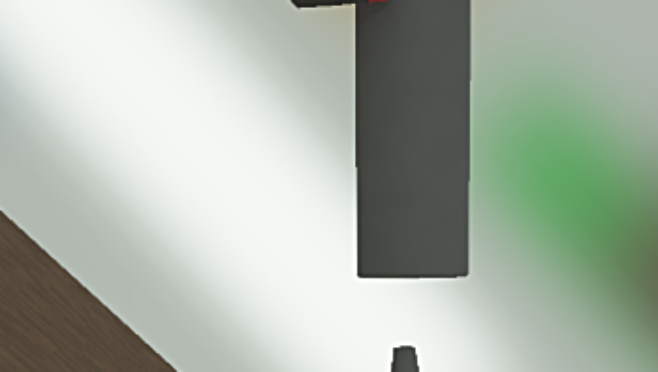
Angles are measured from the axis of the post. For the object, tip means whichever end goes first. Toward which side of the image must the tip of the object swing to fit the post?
Right

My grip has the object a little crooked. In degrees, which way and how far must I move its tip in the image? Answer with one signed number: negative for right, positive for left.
-1.6°

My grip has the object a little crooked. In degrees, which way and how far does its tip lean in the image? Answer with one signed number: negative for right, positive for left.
1.6°

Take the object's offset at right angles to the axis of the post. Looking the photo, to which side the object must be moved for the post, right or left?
Left

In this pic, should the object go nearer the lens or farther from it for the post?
Nearer

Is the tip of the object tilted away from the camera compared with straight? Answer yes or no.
no

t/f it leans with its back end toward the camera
false

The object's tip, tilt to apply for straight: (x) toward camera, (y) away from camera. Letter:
y
